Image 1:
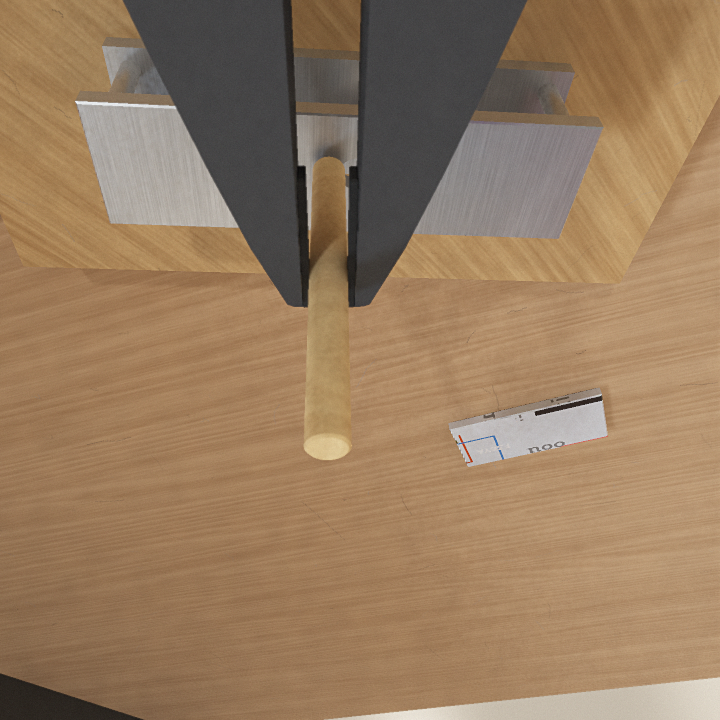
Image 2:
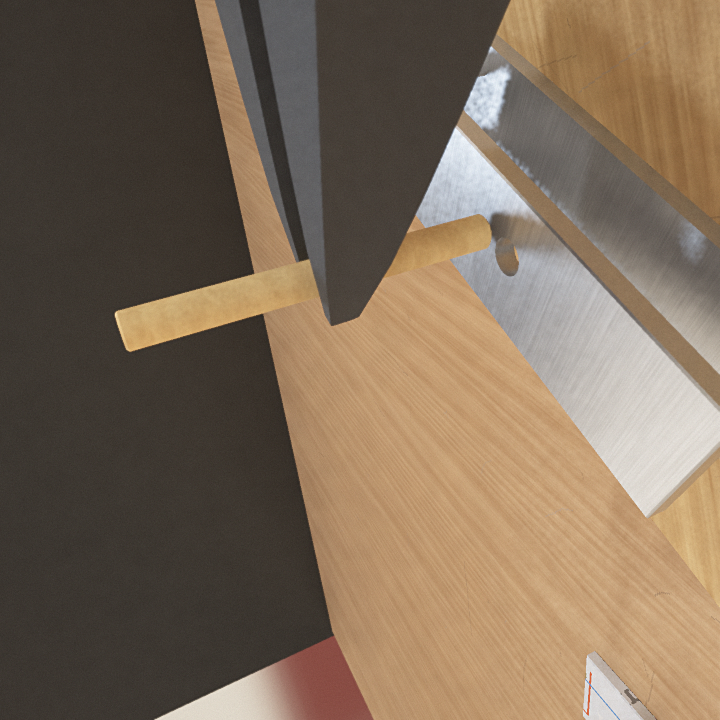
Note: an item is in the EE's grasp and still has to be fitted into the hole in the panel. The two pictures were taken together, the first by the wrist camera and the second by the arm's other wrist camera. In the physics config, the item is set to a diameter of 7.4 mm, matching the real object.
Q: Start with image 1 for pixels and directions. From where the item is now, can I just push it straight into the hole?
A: Not yet. Move the item 6 mm to the right and 3 mm away from the viewer. Then guide it straight in.
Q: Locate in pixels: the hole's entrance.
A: [356, 174]
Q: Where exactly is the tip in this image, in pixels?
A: [328, 169]
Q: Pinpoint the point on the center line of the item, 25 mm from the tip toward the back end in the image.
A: [328, 240]
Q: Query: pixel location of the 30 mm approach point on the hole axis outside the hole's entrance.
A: [361, 259]
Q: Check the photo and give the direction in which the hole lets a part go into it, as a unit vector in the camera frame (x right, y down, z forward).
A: [-0.04, -0.77, 0.64]
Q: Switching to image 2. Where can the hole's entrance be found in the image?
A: [506, 257]
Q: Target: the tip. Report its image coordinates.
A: [482, 231]
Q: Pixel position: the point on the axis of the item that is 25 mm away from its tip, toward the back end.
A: [375, 261]
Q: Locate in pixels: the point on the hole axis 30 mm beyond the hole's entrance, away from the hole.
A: [377, 296]
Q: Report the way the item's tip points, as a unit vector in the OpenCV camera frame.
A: [0.91, -0.30, 0.29]
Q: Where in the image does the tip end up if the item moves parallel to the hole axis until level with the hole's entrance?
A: [492, 228]
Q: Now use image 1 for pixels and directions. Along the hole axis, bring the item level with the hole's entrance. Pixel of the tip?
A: [328, 164]
